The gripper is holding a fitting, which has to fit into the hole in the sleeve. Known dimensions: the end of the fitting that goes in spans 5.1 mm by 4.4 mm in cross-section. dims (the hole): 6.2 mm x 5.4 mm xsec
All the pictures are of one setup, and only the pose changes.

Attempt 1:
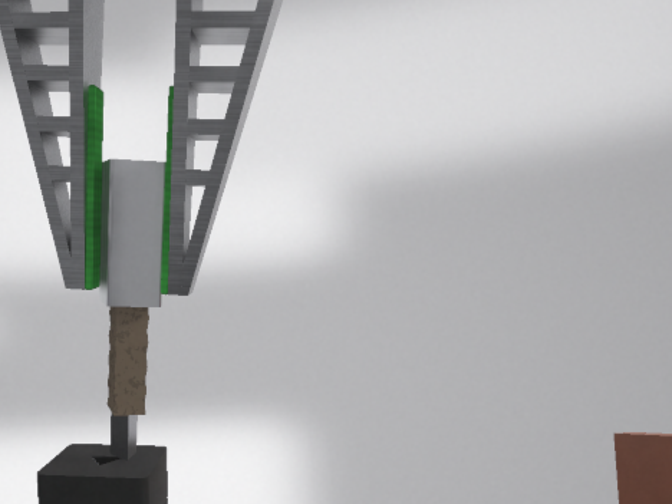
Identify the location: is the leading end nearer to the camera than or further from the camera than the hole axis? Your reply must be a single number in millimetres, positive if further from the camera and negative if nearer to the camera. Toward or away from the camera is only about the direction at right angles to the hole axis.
1

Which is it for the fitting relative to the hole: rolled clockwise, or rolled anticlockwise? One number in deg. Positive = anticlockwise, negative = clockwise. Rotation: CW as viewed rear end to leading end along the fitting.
23.3

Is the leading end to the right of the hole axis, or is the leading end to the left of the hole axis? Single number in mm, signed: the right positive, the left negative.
4

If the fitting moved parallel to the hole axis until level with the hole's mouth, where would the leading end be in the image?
(124, 457)

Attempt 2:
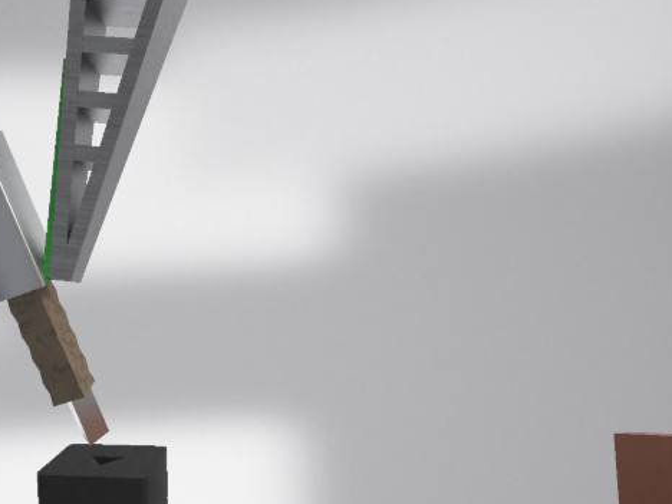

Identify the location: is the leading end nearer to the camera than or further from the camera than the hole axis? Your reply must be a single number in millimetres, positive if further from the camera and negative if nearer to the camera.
-7

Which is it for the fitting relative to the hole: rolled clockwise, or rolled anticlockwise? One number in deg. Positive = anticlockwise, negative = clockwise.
0.0

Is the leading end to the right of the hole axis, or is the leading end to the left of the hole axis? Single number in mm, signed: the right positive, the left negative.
-2

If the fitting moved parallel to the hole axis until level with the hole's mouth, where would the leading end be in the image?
(95, 469)

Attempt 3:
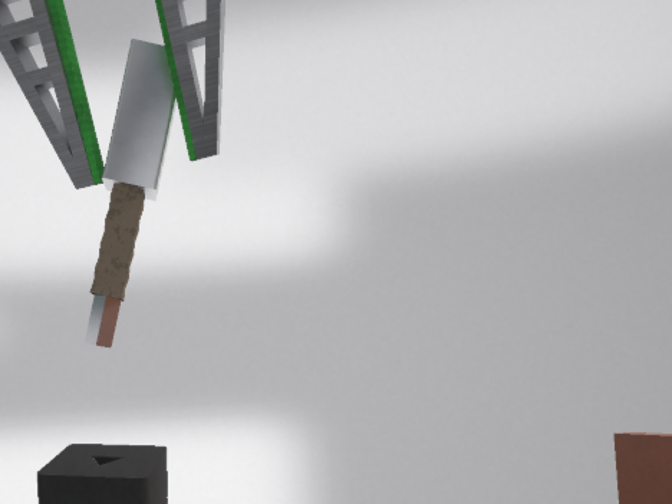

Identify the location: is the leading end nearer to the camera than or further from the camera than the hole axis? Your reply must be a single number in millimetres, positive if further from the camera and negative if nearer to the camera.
1

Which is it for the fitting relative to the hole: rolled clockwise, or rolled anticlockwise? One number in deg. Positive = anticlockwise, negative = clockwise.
10.1

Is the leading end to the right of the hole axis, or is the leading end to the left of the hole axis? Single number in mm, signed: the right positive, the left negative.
-1

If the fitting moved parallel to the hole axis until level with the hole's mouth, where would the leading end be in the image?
(101, 457)

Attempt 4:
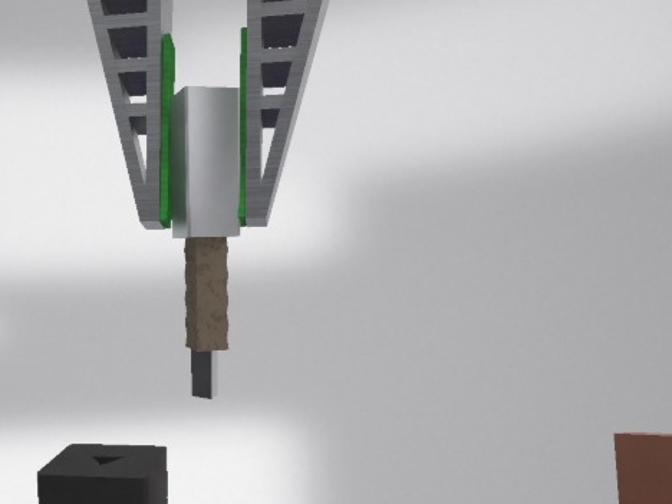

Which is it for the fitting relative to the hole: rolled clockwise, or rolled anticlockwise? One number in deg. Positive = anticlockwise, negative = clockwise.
24.1

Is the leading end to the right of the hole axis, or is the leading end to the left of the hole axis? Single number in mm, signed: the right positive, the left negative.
19

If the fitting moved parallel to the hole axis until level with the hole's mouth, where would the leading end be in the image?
(207, 457)

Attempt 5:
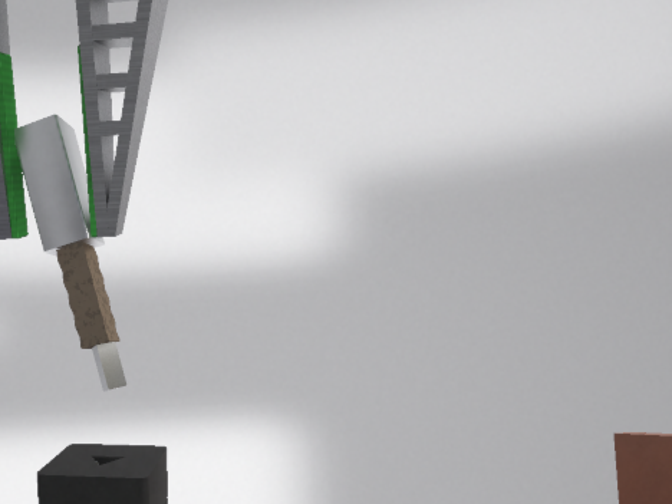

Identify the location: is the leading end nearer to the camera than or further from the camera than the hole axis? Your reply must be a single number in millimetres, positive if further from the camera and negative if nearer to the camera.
9

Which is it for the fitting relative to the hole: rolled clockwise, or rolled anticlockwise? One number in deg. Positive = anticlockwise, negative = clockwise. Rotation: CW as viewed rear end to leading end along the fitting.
-1.7

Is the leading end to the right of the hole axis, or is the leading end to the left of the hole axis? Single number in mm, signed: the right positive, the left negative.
2

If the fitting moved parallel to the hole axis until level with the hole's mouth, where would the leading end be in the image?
(114, 446)

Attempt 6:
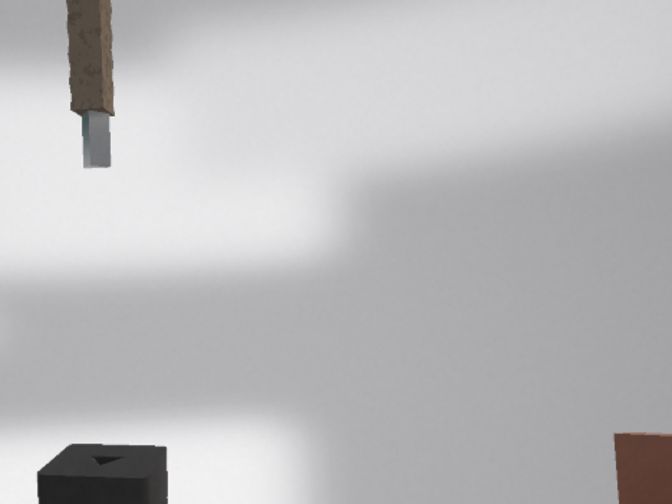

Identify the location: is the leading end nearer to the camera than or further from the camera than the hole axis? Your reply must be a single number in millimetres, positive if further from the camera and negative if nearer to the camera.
0

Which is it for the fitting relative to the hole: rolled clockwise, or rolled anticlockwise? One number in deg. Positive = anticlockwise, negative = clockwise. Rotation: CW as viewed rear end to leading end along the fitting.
0.0

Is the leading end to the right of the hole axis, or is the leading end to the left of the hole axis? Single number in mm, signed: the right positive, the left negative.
0

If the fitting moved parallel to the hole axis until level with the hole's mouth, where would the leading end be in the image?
(105, 459)
